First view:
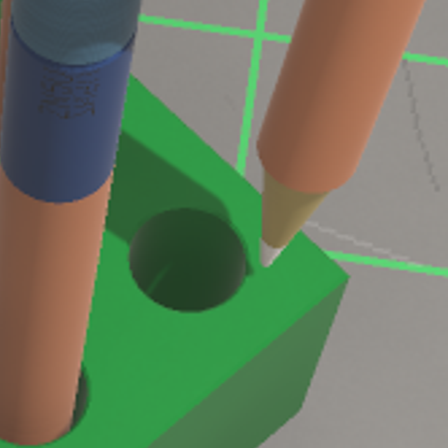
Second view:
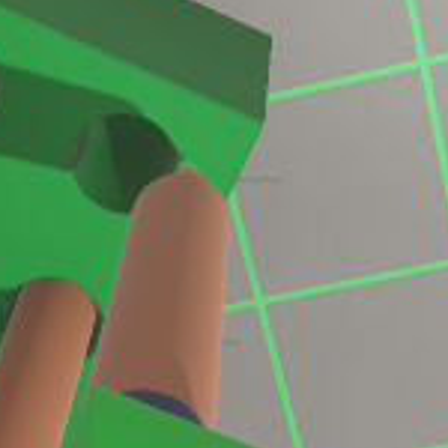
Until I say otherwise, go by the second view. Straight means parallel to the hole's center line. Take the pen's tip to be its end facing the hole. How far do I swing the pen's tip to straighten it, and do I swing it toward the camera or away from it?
6°, toward the camera

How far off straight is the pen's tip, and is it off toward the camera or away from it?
6°, away from the camera

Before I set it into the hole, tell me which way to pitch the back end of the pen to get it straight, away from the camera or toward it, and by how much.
Away from the camera by 6°

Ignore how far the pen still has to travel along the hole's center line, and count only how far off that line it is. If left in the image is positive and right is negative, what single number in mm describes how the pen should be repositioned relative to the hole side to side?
+7.8 mm

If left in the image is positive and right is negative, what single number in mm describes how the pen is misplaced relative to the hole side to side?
-7.8 mm

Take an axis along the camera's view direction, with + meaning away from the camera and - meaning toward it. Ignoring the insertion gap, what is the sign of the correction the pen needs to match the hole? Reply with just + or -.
+

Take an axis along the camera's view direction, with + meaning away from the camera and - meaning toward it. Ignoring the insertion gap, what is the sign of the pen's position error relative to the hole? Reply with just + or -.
-
